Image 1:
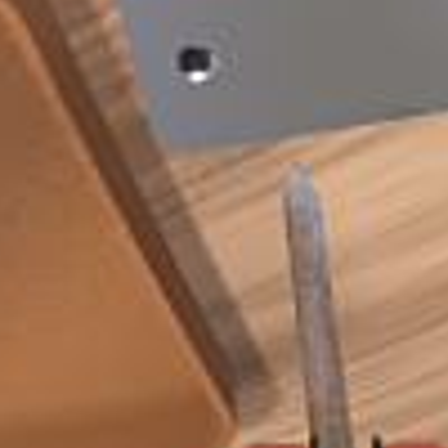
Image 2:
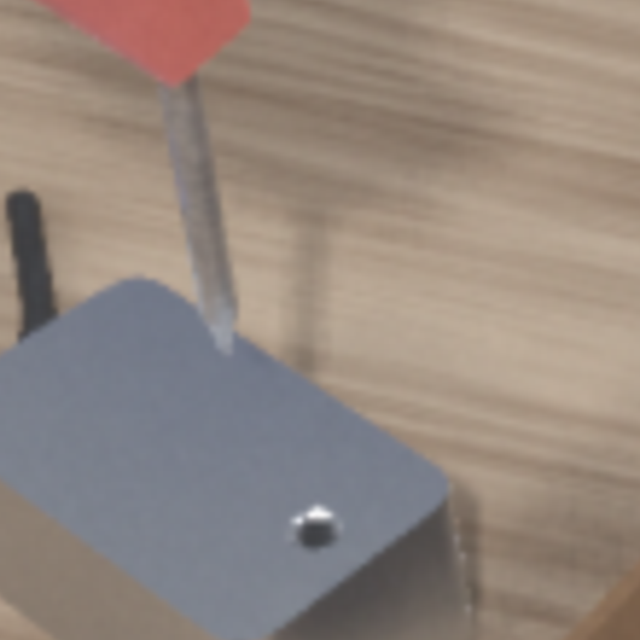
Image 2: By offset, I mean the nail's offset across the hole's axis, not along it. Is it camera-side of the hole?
No.

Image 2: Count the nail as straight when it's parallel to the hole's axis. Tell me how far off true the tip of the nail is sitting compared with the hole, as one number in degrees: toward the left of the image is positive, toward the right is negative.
3°

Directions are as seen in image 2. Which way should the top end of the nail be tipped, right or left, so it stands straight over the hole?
It should be tipped left.

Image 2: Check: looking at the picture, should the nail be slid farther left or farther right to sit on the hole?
Farther right
